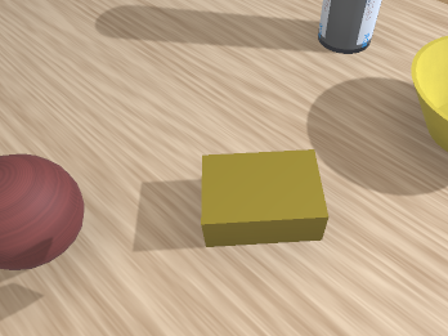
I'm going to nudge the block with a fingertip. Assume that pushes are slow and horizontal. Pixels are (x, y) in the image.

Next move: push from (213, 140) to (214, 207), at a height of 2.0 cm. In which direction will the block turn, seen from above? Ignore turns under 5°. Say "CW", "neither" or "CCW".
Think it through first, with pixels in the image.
In the image, it goes mostly down.
The center of mass is at (261, 197). Projected to the push's height, it's at (261, 192).
The push's line passes left of the center of mass.
Pushing down, left of the center of mass, turns it counterclockwise.
Answer: CCW
